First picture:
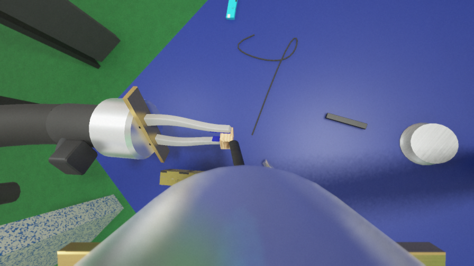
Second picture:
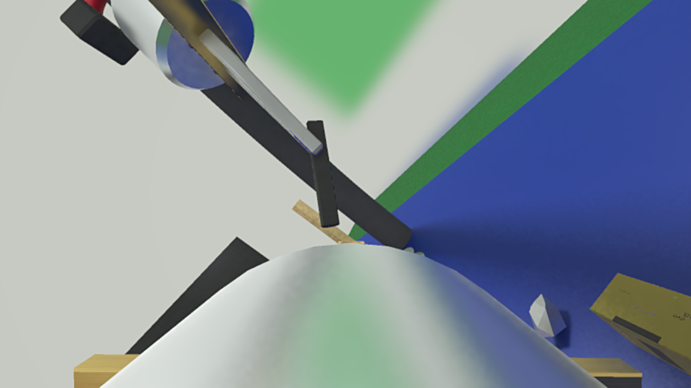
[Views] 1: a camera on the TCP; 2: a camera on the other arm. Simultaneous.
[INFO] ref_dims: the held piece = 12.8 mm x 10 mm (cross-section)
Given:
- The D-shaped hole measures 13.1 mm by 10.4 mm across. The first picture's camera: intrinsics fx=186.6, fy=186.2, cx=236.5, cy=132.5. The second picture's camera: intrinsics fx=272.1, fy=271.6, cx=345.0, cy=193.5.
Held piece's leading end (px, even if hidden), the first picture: x=233, y=144
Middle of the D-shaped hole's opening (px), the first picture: x=226, y=145
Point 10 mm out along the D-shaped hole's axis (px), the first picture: x=226, y=151
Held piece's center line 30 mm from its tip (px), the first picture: x=237, y=162
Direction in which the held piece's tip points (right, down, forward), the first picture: [-0.17, -0.59, 0.79]
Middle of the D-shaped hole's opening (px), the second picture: x=351, y=242
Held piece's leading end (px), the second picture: x=330, y=225
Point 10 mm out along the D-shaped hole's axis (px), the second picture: x=351, y=226
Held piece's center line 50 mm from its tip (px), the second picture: x=320, y=157
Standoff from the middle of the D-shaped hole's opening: 10.1 mm
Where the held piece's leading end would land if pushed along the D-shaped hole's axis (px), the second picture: x=330, y=241
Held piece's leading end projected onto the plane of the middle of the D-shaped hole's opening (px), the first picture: x=233, y=137
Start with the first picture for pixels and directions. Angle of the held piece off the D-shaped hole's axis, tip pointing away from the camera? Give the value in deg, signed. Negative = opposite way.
+11
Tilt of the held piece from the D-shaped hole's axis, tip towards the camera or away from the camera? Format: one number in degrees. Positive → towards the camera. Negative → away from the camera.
-11
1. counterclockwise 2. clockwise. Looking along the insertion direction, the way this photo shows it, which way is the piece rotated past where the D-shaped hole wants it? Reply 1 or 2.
1
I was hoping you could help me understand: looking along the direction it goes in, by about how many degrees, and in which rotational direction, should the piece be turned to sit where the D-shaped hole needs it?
16° clockwise
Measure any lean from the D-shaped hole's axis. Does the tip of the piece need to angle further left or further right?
Further right
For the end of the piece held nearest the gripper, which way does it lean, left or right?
right
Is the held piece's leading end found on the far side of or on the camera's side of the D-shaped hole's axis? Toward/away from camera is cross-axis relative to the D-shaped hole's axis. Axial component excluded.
Camera's side
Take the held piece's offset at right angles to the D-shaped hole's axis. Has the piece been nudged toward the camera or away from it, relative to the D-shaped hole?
Toward it
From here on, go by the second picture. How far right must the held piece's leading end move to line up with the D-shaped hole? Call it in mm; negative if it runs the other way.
+13.3
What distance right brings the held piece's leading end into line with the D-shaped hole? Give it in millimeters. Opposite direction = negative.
+13.3
